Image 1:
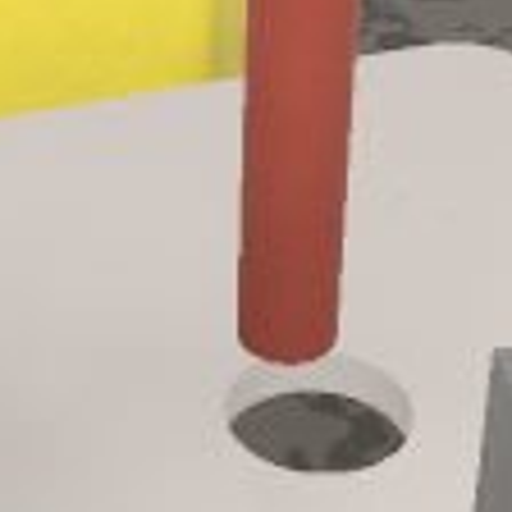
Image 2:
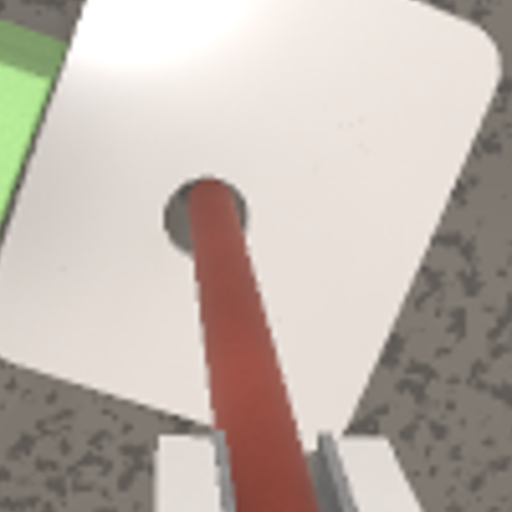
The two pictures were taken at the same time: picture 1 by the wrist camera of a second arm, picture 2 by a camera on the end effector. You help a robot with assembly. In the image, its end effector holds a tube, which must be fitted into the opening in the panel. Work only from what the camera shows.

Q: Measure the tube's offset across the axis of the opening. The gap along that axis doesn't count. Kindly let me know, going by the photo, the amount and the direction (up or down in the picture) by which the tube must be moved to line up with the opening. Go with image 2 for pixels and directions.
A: Down, 5 mm
